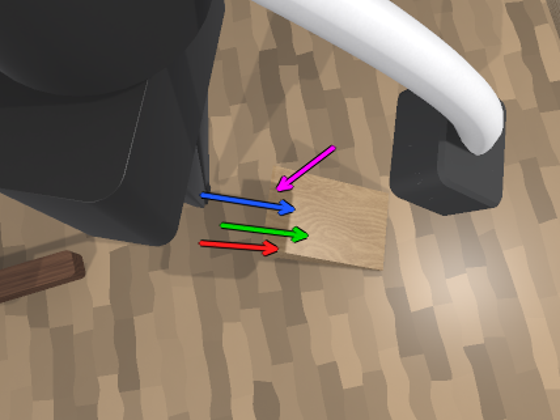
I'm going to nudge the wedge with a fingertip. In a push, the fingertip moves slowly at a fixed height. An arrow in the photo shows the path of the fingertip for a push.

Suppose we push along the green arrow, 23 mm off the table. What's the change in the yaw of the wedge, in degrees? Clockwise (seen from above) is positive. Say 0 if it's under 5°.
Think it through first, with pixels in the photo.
The push goes from (222, 225) to (304, 235).
In the photo, it goes mostly right.
The center of mass is at (311, 219). Projected to the push's height, it's at (313, 214).
The push's line passes below the center of mass.
Pushing right, below the center of mass, turns it counterclockwise.
Answer: -15
